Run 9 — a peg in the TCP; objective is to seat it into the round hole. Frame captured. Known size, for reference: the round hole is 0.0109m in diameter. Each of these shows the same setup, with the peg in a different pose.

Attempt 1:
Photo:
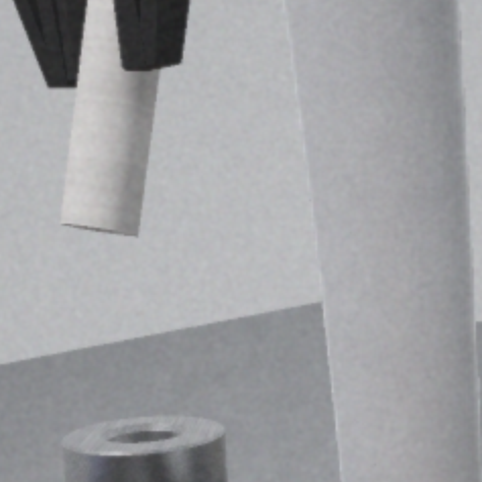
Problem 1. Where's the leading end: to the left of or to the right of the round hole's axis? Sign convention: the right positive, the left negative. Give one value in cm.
-0.40
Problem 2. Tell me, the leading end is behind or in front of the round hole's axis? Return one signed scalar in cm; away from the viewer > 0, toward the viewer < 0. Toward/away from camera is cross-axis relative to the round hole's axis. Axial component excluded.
-0.26
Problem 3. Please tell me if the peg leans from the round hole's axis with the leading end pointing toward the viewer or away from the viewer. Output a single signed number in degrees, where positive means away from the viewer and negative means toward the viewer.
-4
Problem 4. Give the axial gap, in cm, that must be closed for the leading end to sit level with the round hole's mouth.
2.93 cm

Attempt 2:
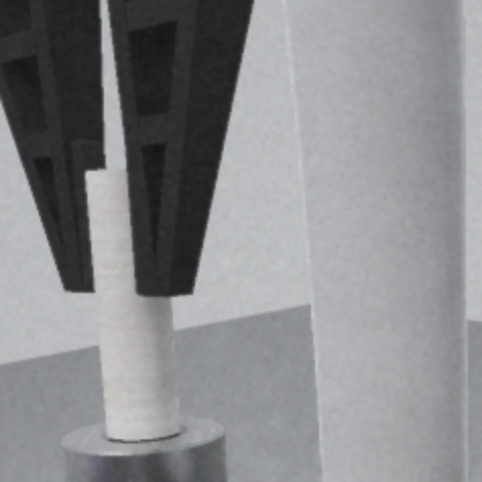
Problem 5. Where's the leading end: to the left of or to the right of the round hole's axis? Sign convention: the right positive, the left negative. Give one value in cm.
0.00
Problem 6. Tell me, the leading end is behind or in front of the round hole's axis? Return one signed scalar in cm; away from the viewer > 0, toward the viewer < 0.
0.00
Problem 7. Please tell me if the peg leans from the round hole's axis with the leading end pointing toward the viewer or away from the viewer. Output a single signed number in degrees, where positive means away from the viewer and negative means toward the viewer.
0
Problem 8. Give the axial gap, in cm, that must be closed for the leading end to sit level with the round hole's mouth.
0.02 cm

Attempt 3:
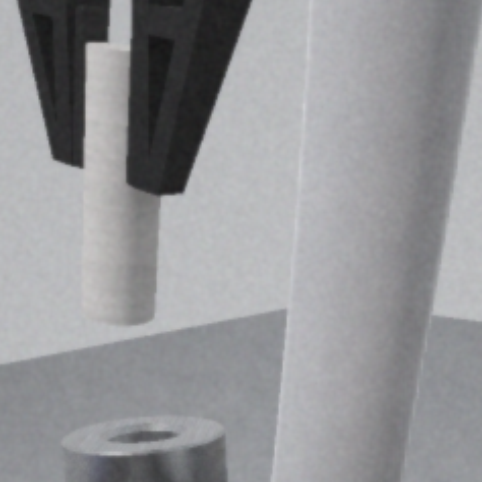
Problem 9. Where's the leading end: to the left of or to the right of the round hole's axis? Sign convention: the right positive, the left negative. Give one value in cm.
-0.24
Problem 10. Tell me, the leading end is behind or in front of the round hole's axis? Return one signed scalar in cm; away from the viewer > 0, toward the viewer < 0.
0.49
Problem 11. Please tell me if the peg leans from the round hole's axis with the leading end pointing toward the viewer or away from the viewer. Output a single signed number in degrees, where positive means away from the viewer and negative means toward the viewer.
13
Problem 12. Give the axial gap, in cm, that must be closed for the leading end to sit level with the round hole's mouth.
1.70 cm

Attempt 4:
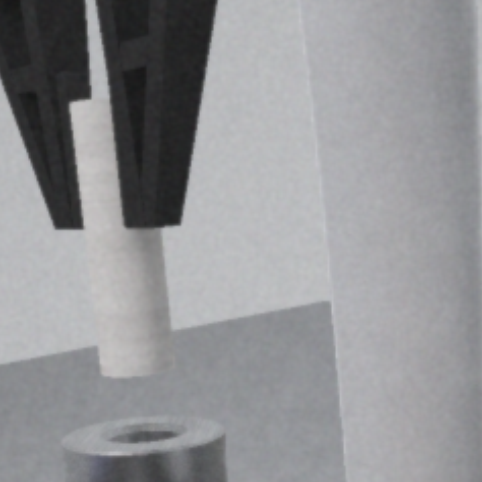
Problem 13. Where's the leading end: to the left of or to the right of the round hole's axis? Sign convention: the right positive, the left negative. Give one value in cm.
-0.01
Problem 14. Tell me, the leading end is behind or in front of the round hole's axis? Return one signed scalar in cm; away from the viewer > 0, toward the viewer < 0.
0.00
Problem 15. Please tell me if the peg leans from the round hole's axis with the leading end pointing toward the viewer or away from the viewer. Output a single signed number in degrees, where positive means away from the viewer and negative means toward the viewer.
1
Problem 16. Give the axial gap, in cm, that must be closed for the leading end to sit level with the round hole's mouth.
0.93 cm

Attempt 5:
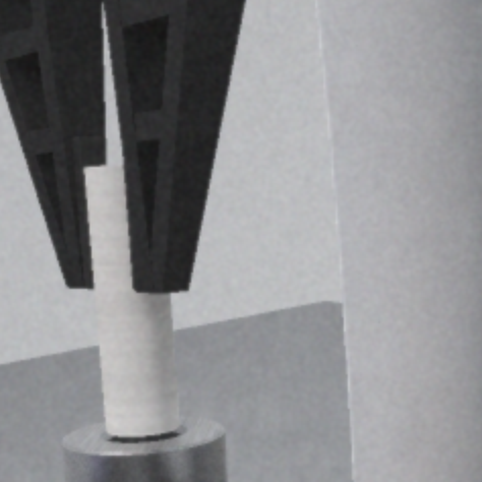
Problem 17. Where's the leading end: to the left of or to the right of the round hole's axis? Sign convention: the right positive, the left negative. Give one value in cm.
-0.01
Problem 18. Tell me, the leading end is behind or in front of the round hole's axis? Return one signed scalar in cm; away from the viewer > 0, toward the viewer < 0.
0.01
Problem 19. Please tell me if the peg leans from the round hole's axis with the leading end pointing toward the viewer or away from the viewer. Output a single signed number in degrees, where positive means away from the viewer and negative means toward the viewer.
0
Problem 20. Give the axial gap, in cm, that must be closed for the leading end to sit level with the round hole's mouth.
0.07 cm

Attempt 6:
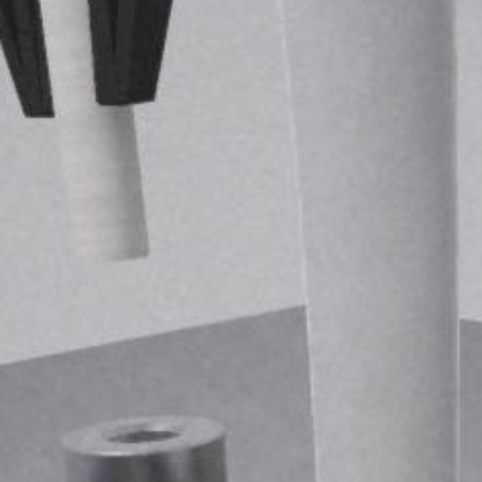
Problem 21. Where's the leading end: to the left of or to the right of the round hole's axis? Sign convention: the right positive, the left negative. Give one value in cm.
-0.26
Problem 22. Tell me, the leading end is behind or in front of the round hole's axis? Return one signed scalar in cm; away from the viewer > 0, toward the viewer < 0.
0.13
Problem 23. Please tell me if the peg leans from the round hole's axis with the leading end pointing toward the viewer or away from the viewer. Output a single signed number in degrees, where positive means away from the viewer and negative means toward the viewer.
3
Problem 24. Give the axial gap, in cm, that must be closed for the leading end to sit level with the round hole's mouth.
2.53 cm

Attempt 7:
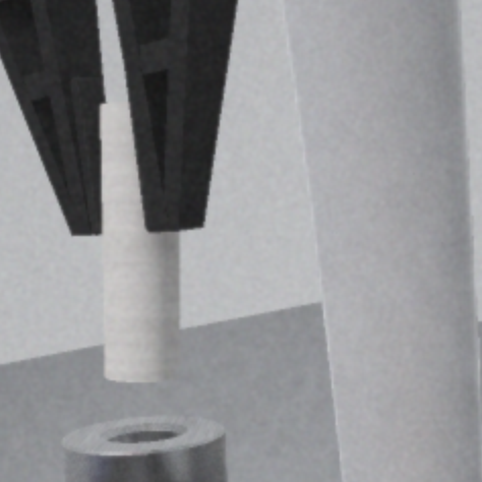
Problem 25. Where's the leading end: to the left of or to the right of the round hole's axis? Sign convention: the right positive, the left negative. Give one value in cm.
0.04
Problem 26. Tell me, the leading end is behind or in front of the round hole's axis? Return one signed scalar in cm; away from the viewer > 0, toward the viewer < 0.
-0.18
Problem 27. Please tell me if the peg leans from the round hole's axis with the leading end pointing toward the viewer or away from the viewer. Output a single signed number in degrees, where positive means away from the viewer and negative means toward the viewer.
-1
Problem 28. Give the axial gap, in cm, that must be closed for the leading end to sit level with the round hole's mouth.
0.85 cm

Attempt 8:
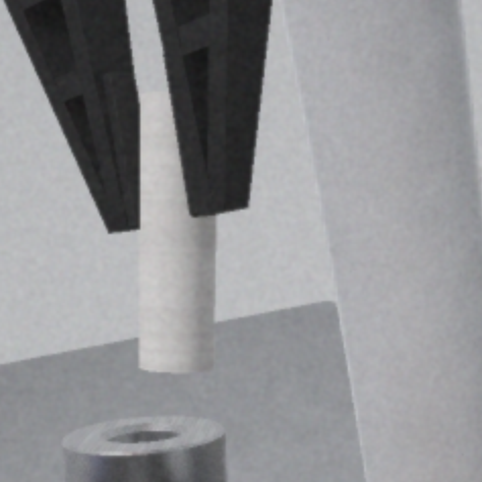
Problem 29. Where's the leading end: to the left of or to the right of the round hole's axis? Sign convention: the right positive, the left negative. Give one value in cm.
0.53
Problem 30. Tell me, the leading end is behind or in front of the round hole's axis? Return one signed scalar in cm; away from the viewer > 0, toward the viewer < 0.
-0.25
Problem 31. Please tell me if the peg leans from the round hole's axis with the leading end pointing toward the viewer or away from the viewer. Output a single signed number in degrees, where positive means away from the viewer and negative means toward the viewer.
-1
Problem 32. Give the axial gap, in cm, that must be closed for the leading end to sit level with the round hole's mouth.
0.96 cm
